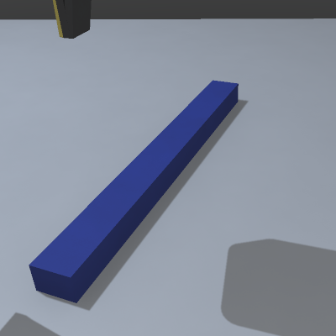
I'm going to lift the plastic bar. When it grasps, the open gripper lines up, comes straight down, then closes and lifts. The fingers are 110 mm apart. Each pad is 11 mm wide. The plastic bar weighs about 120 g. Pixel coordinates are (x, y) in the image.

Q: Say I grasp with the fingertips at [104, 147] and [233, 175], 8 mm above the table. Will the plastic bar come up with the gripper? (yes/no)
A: yes
